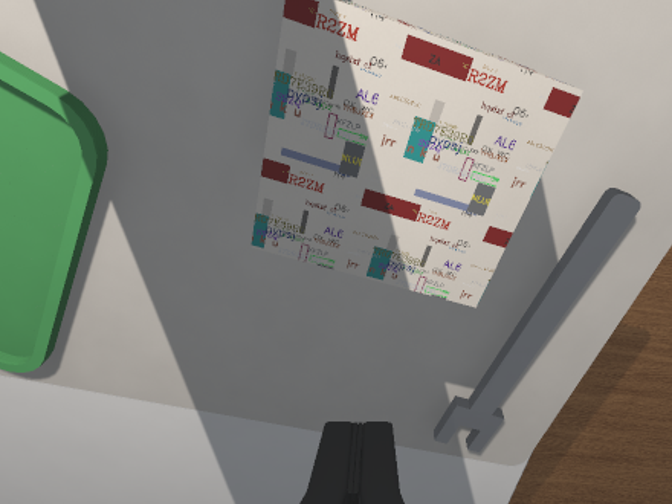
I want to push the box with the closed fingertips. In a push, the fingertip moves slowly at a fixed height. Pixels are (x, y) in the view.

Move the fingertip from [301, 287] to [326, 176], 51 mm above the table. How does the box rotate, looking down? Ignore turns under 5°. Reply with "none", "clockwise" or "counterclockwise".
clockwise
